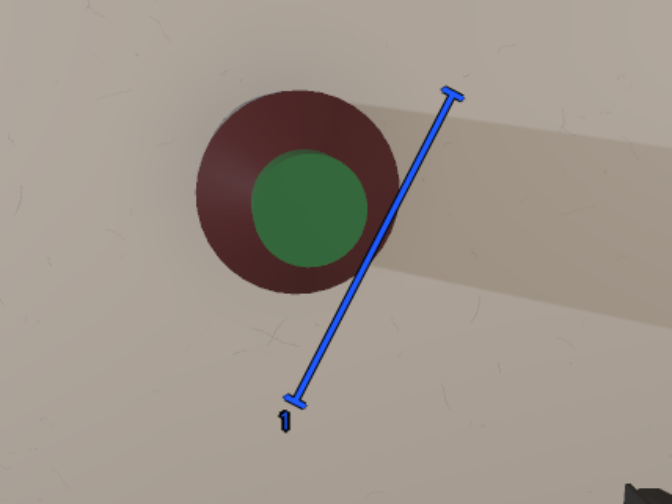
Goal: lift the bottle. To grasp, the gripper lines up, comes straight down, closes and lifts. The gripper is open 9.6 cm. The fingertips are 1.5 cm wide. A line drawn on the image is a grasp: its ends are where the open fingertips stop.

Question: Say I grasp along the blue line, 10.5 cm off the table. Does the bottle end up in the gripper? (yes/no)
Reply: no
